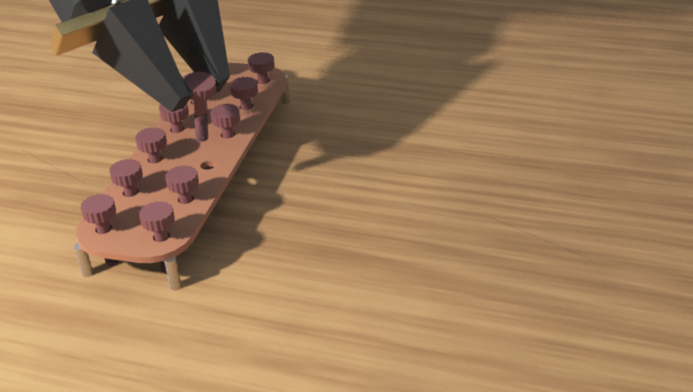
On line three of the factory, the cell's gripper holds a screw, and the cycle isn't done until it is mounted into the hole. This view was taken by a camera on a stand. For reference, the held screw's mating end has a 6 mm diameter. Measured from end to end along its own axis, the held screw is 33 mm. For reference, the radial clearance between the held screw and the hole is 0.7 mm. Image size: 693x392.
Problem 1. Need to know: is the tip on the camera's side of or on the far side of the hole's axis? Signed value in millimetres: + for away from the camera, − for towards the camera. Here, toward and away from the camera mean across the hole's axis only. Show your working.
Tip at [202, 137], hole at [208, 165]
Gap along the axis ≈ 18.6 mm
Pushed straight in, it lands at [207, 170]
Its miss has a component of 5.2 px towards the camera
Scale that way ≈ 1.16 px/mm
Offset = 5.2 / 1.16 = 4.5 mm
Answer: -4.5

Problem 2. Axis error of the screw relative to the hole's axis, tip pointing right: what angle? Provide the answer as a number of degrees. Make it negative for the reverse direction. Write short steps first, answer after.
Tip at [202, 137]
30 mm back along its center line: [199, 87]
If it were straight, that would be at [192, 81]
The difference has a component of 5.8 px right
At about 2.27 px/mm, that's 5.8 / 2.27 = 2.6 mm
Its back end leans asin(2.6 / 30) = 5° that way, so its tip points left
Answer: -5

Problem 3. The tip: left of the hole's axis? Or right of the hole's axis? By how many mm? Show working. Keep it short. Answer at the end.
Tip at [202, 137], hole at [208, 165]
Gap along the axis ≈ 18.6 mm
Pushed straight in, it lands at [207, 170]
Its miss has a component of 1.5 px left
Scale that way ≈ 2.11 px/mm
Offset = 1.5 / 2.11 = 0.7 mm
Answer: Left, 0.7 mm

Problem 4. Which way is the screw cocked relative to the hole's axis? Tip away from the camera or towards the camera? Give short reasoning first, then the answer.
Tip at [202, 137]
30 mm back along its center line: [199, 87]
If it were straight, that would be at [192, 81]
The difference has a component of 5.8 px towards the camera
At about 1.09 px/mm, that's 5.8 / 1.09 = 5.3 mm
Its back end leans asin(5.3 / 30) = 10° that way, so its tip points away from the camera
Answer: Away

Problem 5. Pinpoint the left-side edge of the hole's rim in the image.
[200, 166]
